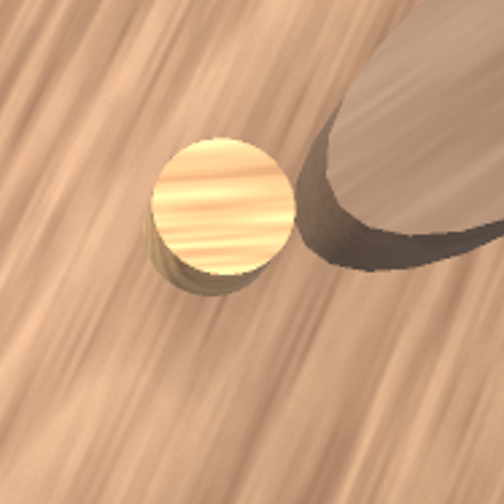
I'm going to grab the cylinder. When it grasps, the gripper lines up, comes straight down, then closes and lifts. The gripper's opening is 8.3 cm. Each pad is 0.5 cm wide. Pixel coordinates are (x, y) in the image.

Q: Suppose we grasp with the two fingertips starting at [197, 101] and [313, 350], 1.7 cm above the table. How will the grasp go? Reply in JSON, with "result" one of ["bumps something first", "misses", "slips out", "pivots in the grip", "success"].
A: {"result": "success"}
